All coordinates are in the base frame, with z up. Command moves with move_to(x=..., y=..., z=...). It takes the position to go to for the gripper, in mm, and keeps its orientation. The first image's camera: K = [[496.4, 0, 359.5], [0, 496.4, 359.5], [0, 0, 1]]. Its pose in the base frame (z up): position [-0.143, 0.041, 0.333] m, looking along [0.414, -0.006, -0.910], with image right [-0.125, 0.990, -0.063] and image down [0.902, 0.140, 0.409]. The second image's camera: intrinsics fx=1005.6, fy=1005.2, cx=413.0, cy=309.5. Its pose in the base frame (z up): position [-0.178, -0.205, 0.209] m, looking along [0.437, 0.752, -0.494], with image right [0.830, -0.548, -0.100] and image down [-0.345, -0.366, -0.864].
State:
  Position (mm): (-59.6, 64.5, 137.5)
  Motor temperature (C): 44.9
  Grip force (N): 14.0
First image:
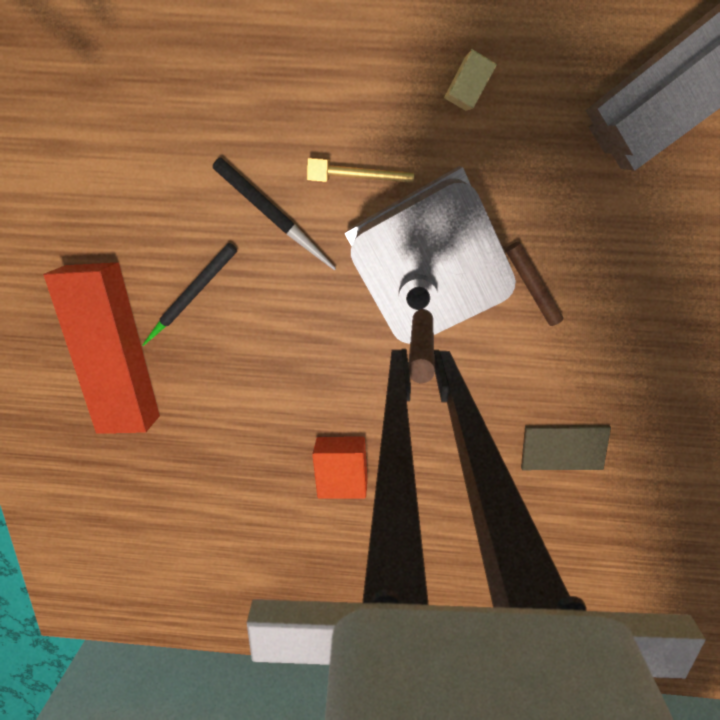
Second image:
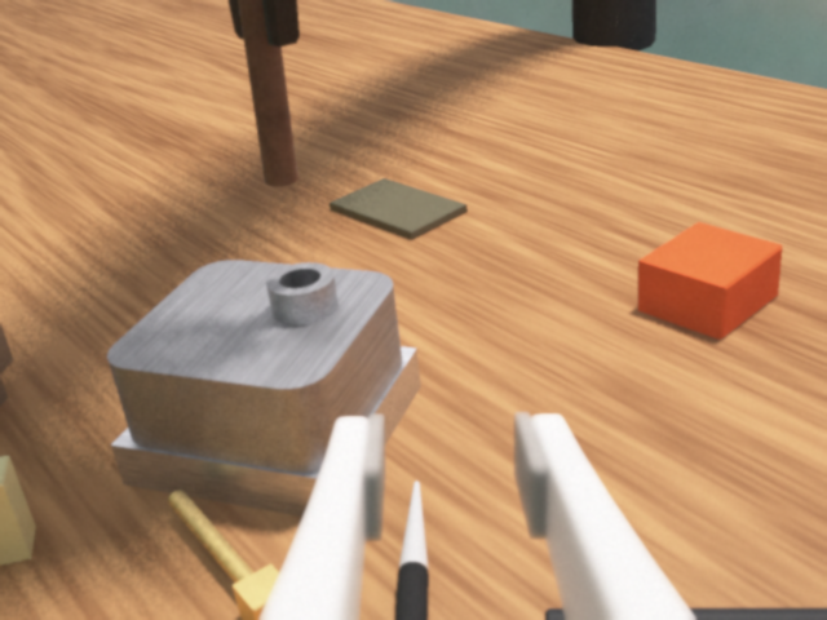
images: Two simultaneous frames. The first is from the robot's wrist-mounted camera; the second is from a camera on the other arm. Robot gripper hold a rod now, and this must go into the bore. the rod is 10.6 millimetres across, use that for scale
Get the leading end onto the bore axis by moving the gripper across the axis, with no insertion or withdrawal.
move_to(x=-59.6, y=63.7, z=137.5)
